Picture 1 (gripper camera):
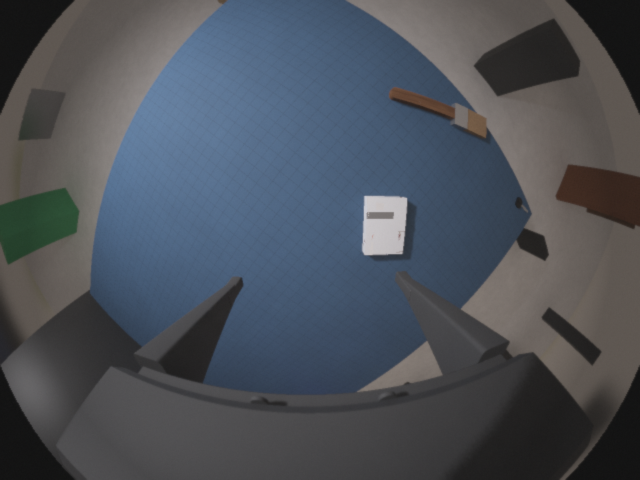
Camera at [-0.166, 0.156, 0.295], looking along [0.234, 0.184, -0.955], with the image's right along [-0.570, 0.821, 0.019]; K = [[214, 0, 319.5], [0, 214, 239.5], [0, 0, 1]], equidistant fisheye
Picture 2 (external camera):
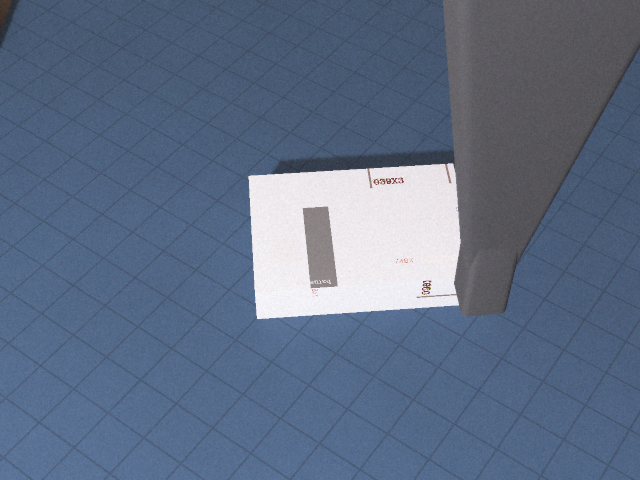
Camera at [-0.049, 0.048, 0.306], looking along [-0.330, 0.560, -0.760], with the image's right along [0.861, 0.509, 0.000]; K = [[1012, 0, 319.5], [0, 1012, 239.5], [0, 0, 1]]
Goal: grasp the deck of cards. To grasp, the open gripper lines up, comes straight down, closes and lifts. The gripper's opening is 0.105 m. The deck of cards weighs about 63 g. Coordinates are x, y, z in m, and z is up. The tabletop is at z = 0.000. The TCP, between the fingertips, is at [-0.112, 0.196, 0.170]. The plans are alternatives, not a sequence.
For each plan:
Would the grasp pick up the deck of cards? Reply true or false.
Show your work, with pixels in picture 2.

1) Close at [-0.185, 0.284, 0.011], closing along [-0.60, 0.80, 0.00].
Open fingertips: [312, 112] and [344, 307]
Their height above the table: 0.011 m
Way in: clear.
The fingers overlap it by 0.005 m from their tips.
Width at the pads: 0.058 m
Once gripped, the pads press on it about 5° from head-on.
Weight: about 63 g
Center of mass: [358, 238], 0.011 m horizontally from the middle of where it's gripped
The pads can hold that.
Answer: true

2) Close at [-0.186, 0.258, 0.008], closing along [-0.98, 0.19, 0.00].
Open fingertips: [195, 182] and [396, 321]
Their height above the table: 0.008 m
Way in: clear.
The fingers overlap it by 0.008 m from their tips.
They meet a corner or a slope.
That's too steep for friction to hold.
Answer: false

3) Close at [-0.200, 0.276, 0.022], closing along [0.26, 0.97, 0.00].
Open fingertips: [176, 252] and [374, 115]
Their height above the table: 0.022 m
Way in: clear.
Between the pads: nothing. They close 0.006 m short of it.
Answer: false

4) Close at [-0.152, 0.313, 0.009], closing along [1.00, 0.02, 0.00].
Open fingertips: [320, 144] and [556, 237]
Their height above the table: 0.009 m
Way in: clear.
The fingers overlap it by 0.008 m from their tips.
They meet a corner or a slope.
That's too steep for friction to hold.
Answer: false

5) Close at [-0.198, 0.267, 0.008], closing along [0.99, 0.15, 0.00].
Open fingertips: [158, 184] and [403, 258]
Their height above the table: 0.008 m
Way in: a finger hits the deck of cards at [421, 256].
Answer: false

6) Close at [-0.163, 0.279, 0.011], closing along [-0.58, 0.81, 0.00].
Open fingertips: [353, 135] and [385, 341]
Their height above the table: 0.011 m
Way in: clear.
The fingers overlap it by 0.006 m from their tips.
Width at the pads: 0.057 m
Once gripped, the pads press on it head-on.
Weight: about 63 g
Center of mass: [358, 238], 0.004 m horizontally from the middle of where it's gripped
The pads can hold that.
Answer: true

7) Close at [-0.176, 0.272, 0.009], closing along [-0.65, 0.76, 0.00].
Open fingertips: [309, 138] and [358, 341]
Their height above the table: 0.009 m
Way in: clear.
The fingers overlap it by 0.007 m from their tips.
Width at the pads: 0.058 m
Once gripped, the pads press on it about 5° from head-on.
Weight: about 63 g
Center of mass: [358, 238], 0.010 m horizontally from the middle of where it's gripped
The pads can hold that.
Answer: true

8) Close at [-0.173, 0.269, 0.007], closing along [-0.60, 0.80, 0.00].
Open fingertips: [317, 148] and [350, 355]
Their height above the table: 0.007 m
Way in: clear.
The fingers overlap it by 0.009 m from their tips.
Width at the pads: 0.058 m
Once gripped, the pads press on it head-on.
Weight: about 63 g
Center of mass: [358, 238], 0.011 m horizontally from the middle of where it's gripped
The pads can hold that.
Answer: true
